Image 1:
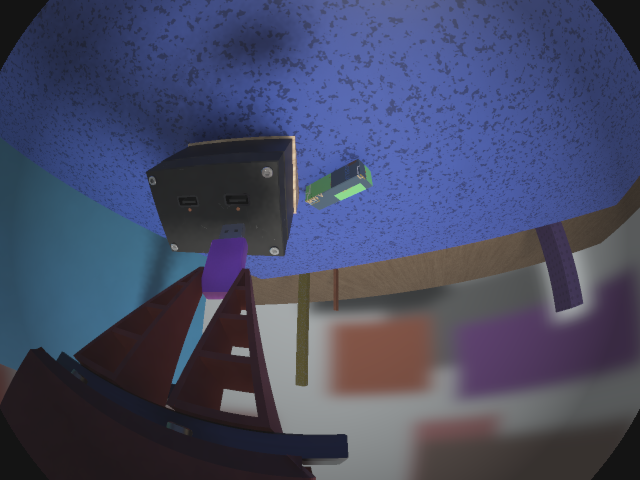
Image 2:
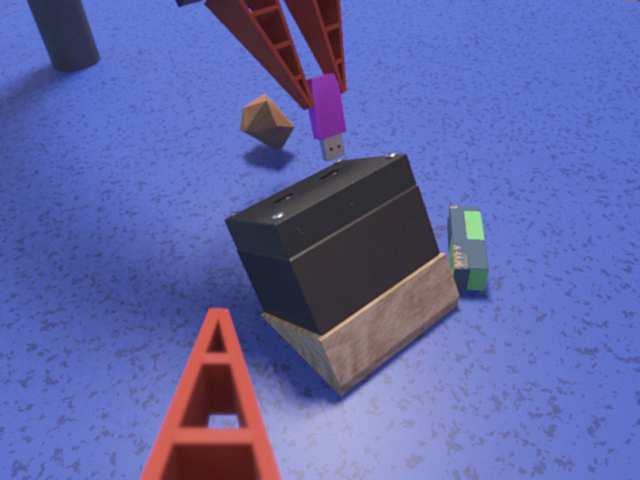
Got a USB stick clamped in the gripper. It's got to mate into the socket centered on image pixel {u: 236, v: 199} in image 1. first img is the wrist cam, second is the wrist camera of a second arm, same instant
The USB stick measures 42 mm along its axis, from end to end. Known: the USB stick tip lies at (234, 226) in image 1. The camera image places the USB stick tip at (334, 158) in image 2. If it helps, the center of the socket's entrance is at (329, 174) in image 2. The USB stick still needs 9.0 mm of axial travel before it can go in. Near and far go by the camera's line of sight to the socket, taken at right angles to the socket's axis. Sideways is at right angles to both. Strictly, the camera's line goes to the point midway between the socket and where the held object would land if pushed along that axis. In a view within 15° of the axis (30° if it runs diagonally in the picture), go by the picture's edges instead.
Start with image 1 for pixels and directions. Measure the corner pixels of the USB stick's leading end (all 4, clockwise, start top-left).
(222, 224), (244, 222), (245, 229), (224, 230)

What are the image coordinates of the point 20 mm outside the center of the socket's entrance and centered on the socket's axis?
(223, 218)

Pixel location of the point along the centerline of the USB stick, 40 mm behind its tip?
(219, 292)

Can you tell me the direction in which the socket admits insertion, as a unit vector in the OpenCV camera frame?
[0.00, -0.59, 0.81]

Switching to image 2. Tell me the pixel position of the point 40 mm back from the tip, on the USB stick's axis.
(320, 79)

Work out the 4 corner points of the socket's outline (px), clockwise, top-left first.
(317, 179), (335, 169), (340, 169), (322, 178)

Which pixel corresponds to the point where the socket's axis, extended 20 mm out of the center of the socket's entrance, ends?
(316, 139)

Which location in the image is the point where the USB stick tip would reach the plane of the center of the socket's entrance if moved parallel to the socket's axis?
(340, 173)

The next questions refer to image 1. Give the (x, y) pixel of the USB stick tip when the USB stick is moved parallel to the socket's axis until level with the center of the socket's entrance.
(239, 218)

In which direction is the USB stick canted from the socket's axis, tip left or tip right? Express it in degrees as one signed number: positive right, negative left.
-10.3

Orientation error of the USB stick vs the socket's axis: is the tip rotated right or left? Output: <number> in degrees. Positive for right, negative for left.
-10.3

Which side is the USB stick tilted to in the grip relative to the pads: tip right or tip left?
Left

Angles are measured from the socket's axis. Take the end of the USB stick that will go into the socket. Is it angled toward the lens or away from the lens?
Toward the lens

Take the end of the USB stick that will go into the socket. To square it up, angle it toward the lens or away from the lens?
Away from the lens

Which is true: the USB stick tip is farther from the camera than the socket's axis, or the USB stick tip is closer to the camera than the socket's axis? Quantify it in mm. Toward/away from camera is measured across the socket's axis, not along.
Farther, 9.5 mm

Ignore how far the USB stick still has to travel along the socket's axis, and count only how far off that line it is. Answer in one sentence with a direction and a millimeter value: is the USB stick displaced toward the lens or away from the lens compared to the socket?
It is displaced 9.5 mm away from the lens.

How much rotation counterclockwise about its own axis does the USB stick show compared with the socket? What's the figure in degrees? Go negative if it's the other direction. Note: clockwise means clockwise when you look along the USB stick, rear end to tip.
1.9

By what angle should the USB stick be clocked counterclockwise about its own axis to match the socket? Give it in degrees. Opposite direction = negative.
-1.9

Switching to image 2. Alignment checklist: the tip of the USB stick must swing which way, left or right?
right

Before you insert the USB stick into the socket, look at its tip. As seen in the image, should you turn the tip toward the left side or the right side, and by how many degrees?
The right side, 9.9 degrees

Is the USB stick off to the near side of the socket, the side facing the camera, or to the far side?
near

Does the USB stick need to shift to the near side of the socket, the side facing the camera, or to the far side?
far

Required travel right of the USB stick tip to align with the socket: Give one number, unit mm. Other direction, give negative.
-5.7
